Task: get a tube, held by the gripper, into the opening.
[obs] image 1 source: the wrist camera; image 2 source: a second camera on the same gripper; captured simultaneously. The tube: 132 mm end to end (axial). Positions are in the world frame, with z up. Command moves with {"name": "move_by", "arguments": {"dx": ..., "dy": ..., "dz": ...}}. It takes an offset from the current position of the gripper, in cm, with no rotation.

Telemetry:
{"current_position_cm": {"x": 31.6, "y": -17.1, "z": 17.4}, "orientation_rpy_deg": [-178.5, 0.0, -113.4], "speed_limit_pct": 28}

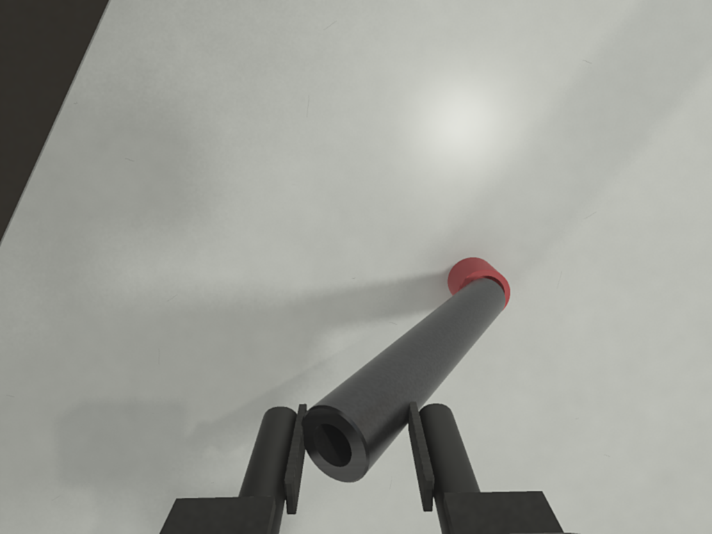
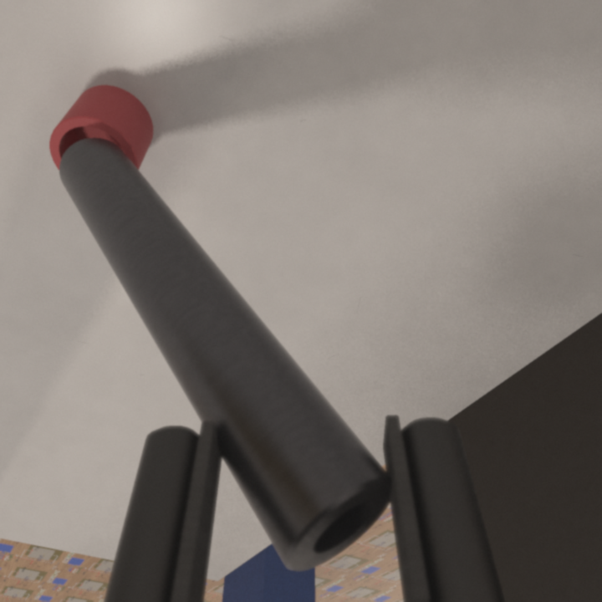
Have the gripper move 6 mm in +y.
{"name": "move_by", "arguments": {"dx": 0.0, "dy": 0.6, "dz": 0.0}}

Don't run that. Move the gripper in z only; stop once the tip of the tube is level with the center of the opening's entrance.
{"name": "move_by", "arguments": {"dx": 0.0, "dy": 0.0, "dz": -0.7}}
